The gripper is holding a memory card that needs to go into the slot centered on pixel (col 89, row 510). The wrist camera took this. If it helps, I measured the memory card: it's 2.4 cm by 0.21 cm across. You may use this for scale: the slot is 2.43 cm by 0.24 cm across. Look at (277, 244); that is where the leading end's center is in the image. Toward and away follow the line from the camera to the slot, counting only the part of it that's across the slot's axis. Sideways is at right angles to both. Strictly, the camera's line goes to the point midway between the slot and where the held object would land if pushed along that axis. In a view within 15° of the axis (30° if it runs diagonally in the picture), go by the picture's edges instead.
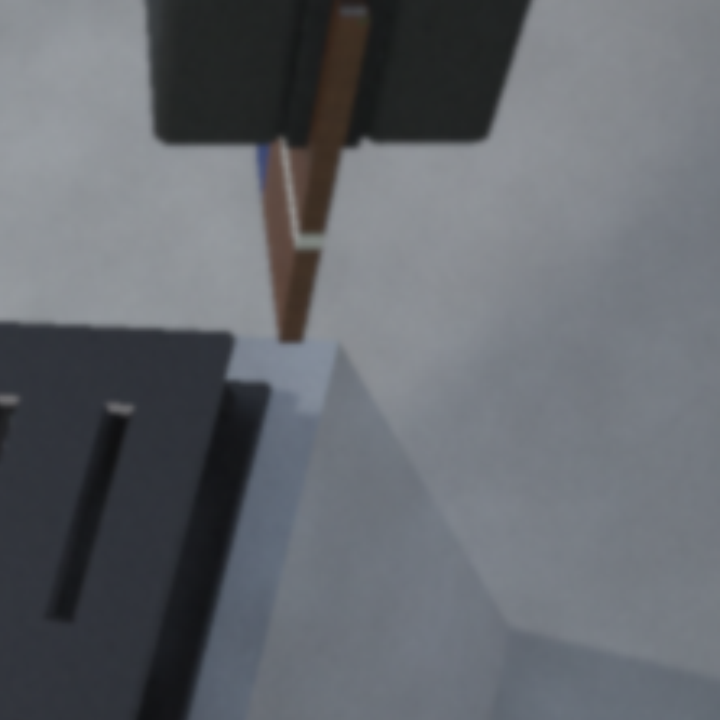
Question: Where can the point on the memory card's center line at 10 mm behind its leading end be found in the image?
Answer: (292, 156)
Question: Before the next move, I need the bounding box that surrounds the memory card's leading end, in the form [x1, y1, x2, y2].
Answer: [255, 153, 302, 345]
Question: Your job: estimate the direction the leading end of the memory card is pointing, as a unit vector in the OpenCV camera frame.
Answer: [0.00, 0.55, 0.83]
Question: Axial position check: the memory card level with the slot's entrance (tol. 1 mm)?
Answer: no
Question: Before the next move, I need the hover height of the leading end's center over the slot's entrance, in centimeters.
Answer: 2.41
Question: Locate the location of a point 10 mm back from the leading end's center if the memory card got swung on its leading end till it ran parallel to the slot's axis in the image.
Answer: (240, 182)
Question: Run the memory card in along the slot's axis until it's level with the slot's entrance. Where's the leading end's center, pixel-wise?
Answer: (349, 363)
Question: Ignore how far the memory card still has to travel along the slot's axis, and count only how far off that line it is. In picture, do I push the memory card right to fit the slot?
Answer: No
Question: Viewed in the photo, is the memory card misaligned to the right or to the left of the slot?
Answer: Right
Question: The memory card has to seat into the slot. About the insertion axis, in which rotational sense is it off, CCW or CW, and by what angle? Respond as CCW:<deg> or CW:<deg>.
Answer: CCW:20
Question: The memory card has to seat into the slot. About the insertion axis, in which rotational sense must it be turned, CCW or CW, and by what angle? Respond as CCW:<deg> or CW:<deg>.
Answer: CW:20
